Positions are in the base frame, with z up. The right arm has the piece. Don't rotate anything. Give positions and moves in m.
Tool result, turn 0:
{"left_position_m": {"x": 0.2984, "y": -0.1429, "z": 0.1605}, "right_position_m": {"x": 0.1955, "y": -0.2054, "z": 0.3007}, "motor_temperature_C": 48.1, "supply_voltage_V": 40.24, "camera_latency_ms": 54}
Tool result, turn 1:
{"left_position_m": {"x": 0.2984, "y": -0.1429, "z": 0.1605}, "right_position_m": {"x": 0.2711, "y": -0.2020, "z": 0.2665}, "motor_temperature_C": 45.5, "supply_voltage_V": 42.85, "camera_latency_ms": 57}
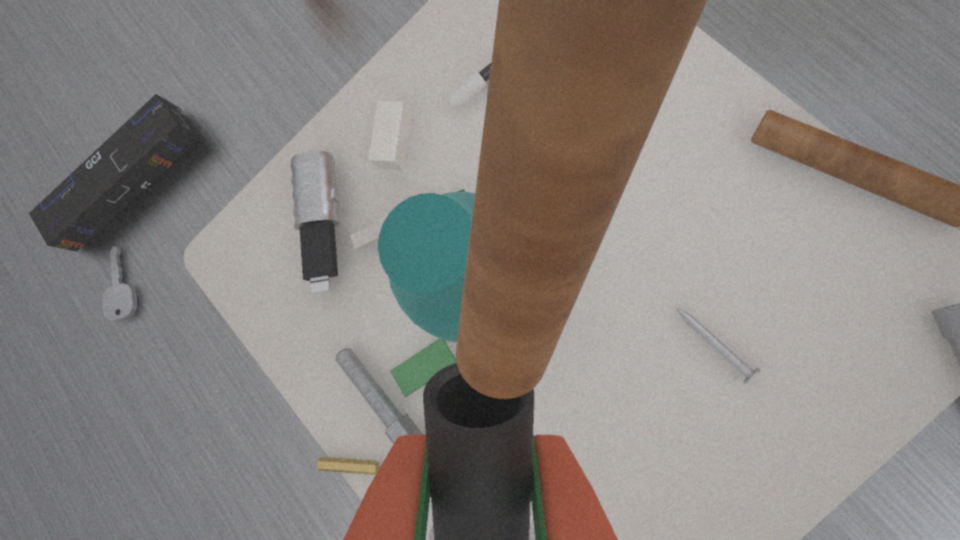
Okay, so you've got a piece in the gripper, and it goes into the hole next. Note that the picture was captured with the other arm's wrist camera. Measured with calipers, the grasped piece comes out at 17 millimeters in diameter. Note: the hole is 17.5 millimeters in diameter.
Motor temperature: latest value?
45.5 C
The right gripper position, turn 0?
{"x": 0.1955, "y": -0.2054, "z": 0.3007}
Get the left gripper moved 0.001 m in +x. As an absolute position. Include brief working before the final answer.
Now at {"x": 0.2984, "y": -0.1429, "z": 0.1605}
Move by {"x": 0.0010, "y": 0.0000, "z": 0.0000}
x: 0.2984 + 0.0010 = 0.2994
y: -0.1429 + 0.0000 = -0.1429
z: 0.1605 + 0.0000 = 0.1605
Answer: {"x": 0.2994, "y": -0.1429, "z": 0.1605}
